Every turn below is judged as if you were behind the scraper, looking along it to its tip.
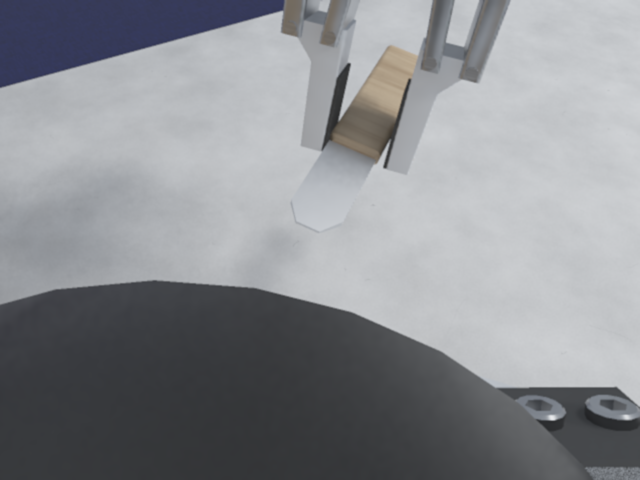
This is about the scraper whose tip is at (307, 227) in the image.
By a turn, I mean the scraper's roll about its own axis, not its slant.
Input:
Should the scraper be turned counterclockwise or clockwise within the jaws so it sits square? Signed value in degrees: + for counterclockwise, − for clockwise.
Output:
-4.1
